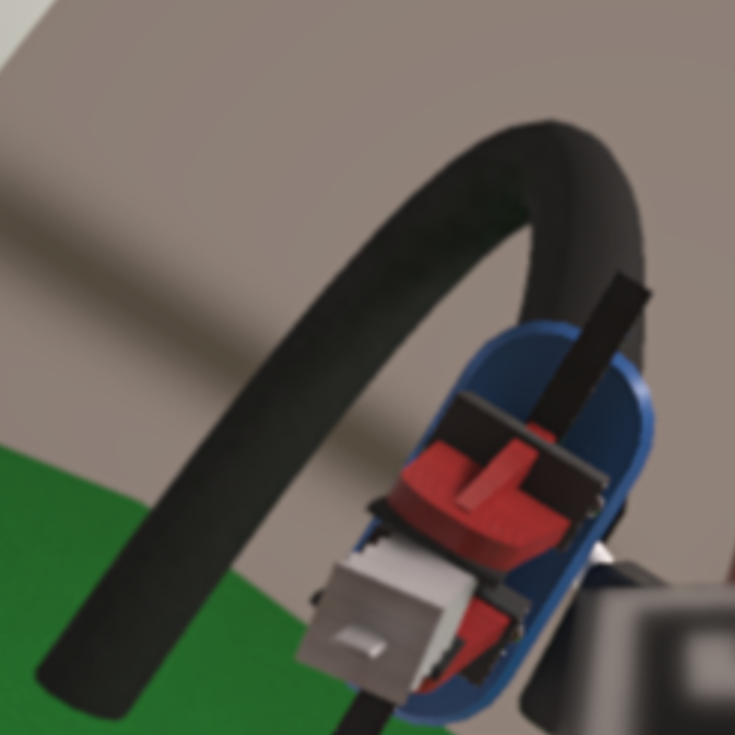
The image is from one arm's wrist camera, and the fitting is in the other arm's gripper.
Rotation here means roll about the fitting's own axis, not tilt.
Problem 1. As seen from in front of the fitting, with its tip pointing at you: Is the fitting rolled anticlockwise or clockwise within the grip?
anticlockwise

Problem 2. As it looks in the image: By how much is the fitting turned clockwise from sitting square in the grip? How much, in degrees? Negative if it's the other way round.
-8.6

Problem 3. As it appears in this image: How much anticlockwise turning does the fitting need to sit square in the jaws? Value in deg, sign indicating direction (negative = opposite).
-8.6
